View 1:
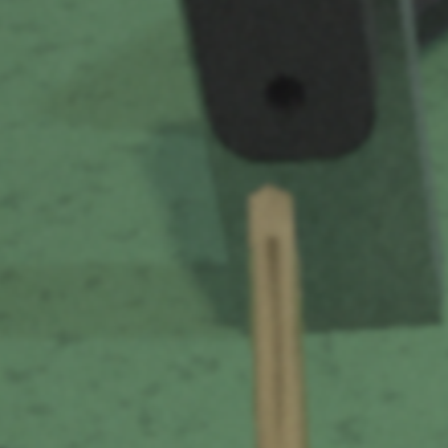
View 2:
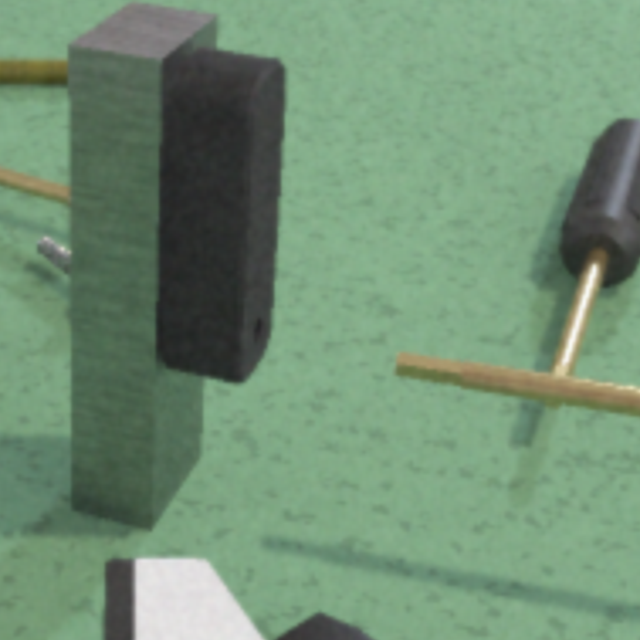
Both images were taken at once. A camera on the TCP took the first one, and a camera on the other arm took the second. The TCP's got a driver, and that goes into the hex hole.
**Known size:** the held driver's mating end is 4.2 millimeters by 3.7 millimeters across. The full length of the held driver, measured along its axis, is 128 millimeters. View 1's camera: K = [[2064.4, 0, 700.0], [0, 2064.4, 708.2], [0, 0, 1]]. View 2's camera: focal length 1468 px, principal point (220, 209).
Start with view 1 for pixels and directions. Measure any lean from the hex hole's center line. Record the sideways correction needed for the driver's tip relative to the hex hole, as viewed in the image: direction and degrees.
Right, 5.3°

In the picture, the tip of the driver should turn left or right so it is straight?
right

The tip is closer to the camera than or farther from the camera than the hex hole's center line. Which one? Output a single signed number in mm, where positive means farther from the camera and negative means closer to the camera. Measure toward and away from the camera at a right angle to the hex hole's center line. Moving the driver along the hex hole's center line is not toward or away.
0.5
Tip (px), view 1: (271, 205)
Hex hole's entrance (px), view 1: (285, 95)
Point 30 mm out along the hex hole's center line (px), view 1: (261, 241)
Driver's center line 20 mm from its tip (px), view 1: (276, 314)
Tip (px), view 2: (396, 363)
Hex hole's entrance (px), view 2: (257, 331)
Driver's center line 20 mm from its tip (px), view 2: (530, 385)
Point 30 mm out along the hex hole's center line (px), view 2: (447, 372)
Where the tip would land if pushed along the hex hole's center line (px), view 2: (257, 333)
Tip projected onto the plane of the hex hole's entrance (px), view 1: (288, 100)
